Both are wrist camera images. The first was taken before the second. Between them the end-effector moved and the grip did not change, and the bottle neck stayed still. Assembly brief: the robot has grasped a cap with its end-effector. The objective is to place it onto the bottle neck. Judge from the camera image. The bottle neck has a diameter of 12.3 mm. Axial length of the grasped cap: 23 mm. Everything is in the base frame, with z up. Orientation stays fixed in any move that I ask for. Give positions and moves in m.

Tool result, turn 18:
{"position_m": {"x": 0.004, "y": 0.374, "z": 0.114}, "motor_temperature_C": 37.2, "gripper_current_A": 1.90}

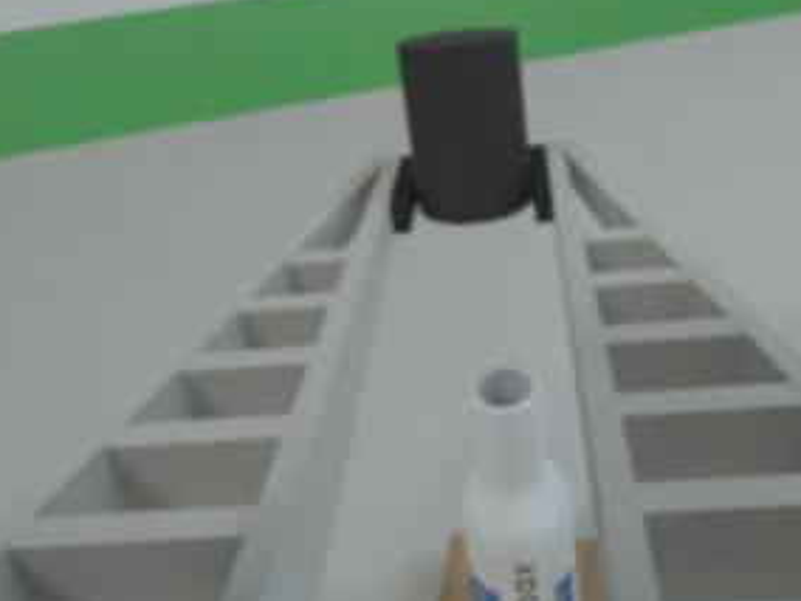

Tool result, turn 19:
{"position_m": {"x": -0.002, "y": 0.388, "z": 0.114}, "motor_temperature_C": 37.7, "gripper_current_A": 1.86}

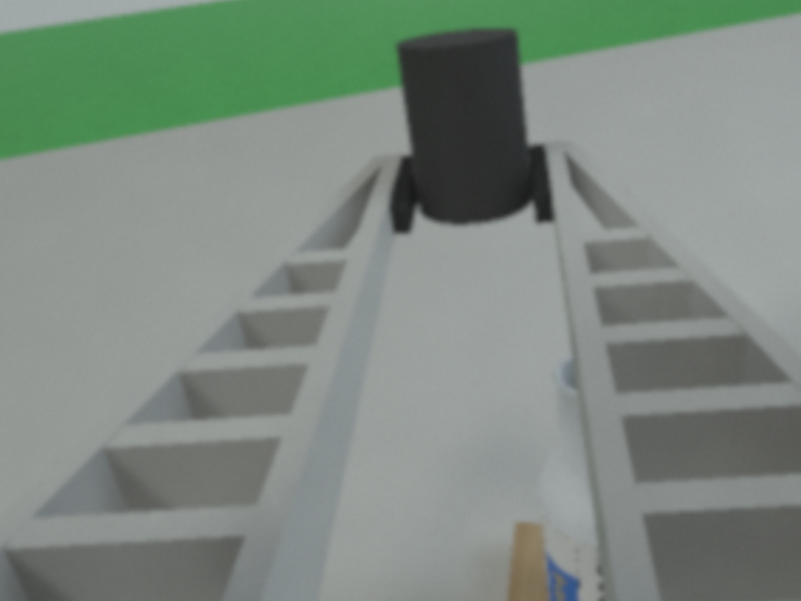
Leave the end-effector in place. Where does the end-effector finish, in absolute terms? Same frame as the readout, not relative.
{"x": -0.002, "y": 0.388, "z": 0.114}
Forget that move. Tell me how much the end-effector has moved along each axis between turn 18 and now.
{"x": -0.006, "y": 0.014, "z": 0.000}
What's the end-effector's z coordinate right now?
0.114 m
